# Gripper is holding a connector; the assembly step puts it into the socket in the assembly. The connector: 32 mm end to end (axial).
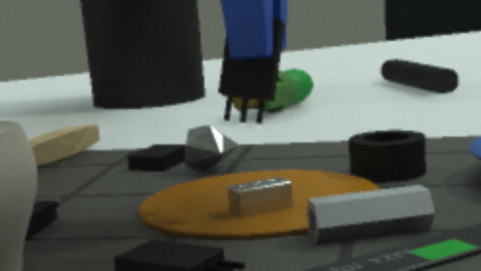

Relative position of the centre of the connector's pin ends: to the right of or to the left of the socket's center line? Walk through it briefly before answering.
Lower end at [242, 122], socket at [259, 183]
Gap along the axis ≈ 20.0 mm
Pushed straight in, it lands at [247, 186]
Its miss has a component of 11.8 px to the left
Scale that way ≈ 3.22 px/mm
Offset = 11.8 / 3.22 = 3.7 mm
Answer: left

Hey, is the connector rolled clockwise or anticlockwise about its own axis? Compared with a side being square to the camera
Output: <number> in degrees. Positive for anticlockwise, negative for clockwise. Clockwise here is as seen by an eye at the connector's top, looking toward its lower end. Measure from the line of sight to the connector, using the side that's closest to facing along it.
-16

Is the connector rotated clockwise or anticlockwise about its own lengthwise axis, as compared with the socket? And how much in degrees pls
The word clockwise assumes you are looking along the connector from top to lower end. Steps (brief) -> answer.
Across its lower end, its midline runs from [224, 120] to [261, 124]
Matched to the socket, that would run from [225, 118] to [259, 125]
So it's rolled about 39° clockwise
Answer: clockwise, 39 degrees

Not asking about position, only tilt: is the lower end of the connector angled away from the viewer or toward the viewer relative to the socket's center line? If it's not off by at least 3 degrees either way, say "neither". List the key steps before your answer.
If it were straight, the connector would be seen about 81° from end-on
It's seen about 98° from end-on
Its top leans 98 - 81 = 17° away from the viewer, so its lower end points toward the viewer
Answer: toward

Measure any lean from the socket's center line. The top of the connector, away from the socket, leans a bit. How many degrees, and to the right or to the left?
12° to the right

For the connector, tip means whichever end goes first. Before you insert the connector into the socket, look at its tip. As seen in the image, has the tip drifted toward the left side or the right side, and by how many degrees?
The left side, 12 degrees

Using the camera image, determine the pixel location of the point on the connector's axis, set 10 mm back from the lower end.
[247, 89]

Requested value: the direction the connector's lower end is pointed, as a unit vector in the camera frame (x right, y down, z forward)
[-0.14, 0.99, -0.01]

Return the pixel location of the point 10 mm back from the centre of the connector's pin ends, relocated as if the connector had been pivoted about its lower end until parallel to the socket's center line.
[240, 88]

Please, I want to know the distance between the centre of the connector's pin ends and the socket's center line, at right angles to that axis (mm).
4.5 mm
